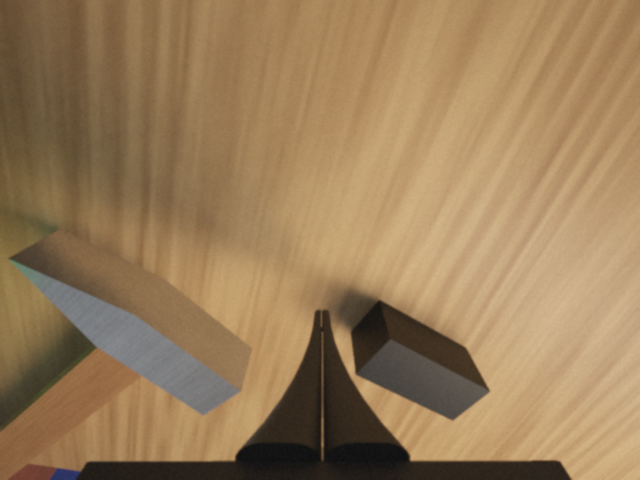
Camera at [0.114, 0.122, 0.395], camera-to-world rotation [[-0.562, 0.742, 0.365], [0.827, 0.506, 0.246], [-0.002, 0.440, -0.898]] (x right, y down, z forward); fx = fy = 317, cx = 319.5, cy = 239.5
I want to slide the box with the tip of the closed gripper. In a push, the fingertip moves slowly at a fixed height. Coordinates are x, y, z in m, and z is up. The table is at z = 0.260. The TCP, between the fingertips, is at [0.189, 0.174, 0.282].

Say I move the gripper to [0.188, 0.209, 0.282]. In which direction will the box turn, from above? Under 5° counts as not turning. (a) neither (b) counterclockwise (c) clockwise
a

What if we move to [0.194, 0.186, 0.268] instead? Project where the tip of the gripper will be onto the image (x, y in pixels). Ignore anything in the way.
[337, 312]

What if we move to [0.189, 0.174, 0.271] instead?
[321, 297]

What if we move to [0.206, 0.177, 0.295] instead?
[307, 361]
